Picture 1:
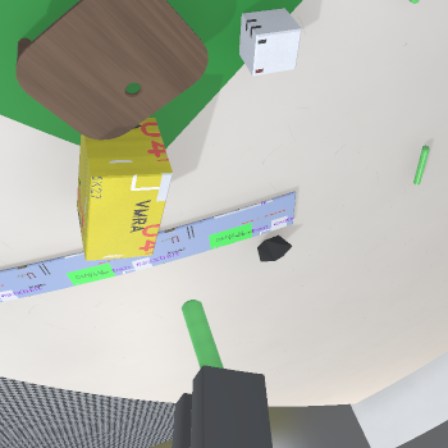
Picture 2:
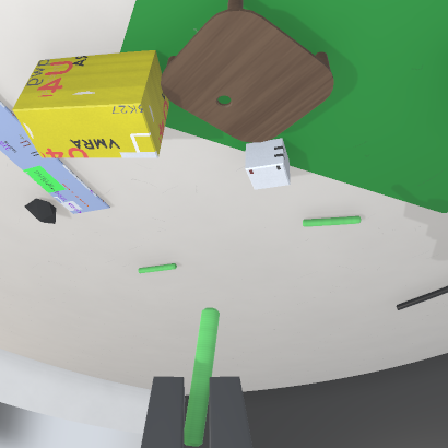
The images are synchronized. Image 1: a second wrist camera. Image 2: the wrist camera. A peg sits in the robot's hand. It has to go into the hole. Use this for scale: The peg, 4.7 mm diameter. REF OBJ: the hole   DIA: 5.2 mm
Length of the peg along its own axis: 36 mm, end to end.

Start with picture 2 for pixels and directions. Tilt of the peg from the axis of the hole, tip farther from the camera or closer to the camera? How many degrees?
closer, 0.8°

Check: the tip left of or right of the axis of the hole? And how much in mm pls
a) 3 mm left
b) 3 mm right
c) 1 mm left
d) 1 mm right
d

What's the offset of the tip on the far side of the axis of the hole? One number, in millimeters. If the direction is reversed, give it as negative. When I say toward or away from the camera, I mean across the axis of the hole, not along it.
-3

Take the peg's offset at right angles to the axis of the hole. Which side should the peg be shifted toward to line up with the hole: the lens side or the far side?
the far side

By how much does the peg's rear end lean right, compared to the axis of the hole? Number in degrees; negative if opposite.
-2.0
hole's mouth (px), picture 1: (133, 89)
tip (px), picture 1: (190, 302)
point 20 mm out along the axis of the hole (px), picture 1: (145, 130)
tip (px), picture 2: (211, 309)
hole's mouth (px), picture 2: (224, 101)
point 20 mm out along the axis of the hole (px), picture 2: (221, 142)
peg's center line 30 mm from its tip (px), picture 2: (195, 422)
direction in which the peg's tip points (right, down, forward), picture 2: [0.13, -0.74, 0.65]
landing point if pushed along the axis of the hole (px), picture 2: (227, 96)
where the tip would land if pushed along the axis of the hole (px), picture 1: (127, 86)

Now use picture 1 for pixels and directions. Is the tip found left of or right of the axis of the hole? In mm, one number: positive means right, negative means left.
-2

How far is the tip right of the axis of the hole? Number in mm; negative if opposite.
-2
